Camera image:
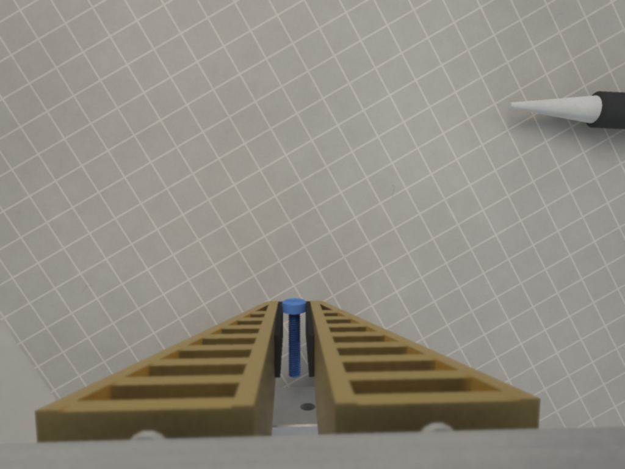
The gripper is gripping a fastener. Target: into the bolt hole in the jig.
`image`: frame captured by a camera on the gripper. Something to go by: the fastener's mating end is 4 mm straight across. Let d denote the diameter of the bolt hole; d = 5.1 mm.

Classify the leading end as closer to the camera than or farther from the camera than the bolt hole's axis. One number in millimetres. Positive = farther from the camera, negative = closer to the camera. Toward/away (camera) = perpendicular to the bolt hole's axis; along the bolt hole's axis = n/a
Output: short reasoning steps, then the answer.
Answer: Leading end at [294, 375], bolt hole at [307, 406]
Gap along the axis ≈ 11.4 mm
Pushed straight in, it lands at [294, 408]
Its miss has a component of 1.7 px closer to the camera
Scale that way ≈ 1.49 px/mm
Offset = 1.7 / 1.49 = 1.1 mm
Final answer: -1.1
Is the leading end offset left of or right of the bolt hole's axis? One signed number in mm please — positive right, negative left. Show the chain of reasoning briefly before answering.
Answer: Leading end at [294, 375], bolt hole at [307, 406]
Gap along the axis ≈ 11.4 mm
Pushed straight in, it lands at [294, 408]
Its miss has a component of 13.0 px left
Scale that way ≈ 3.03 px/mm
Offset = 13.0 / 3.03 = 4.3 mm
Final answer: -4.3
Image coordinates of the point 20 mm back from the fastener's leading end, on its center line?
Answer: [294, 315]
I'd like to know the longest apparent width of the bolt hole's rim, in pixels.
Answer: 15 px
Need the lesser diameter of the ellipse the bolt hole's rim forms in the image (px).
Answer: 8 px
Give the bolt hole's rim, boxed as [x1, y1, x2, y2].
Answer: [300, 403, 315, 410]
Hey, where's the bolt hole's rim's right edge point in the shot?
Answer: [315, 406]
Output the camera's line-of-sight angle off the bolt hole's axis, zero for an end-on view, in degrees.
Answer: 63°
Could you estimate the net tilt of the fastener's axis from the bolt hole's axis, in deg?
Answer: 0°
